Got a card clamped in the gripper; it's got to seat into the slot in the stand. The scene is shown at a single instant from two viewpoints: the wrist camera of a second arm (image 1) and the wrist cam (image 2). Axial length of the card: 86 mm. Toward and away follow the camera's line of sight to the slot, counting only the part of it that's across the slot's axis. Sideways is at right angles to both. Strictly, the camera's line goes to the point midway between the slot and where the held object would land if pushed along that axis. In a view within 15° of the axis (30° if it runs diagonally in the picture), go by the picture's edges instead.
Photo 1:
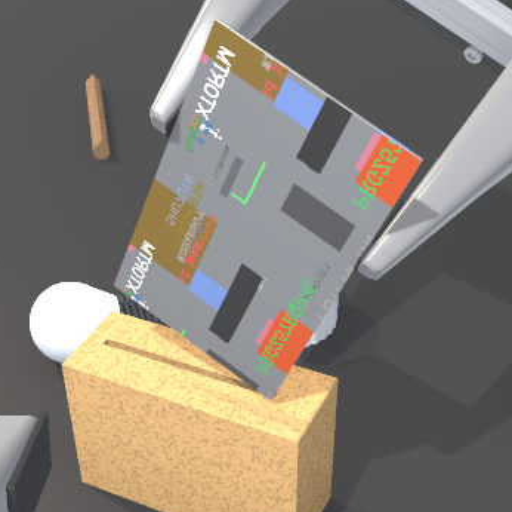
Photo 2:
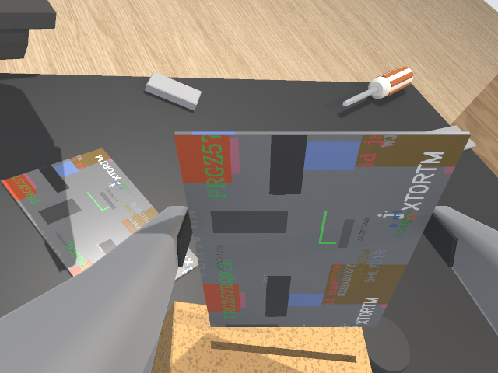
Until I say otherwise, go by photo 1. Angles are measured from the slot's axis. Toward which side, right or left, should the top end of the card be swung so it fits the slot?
left
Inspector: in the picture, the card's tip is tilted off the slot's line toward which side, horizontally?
Left
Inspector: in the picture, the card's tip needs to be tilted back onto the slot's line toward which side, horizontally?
Right
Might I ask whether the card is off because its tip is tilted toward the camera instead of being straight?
No
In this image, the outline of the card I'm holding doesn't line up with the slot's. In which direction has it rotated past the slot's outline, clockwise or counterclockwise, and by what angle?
Clockwise, 3.6°.
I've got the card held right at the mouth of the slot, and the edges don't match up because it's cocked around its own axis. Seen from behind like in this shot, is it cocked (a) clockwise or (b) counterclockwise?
a
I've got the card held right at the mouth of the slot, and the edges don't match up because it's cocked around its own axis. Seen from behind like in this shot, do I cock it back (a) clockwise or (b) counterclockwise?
b
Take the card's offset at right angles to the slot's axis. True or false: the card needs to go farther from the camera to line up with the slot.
True
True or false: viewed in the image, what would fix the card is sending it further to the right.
False
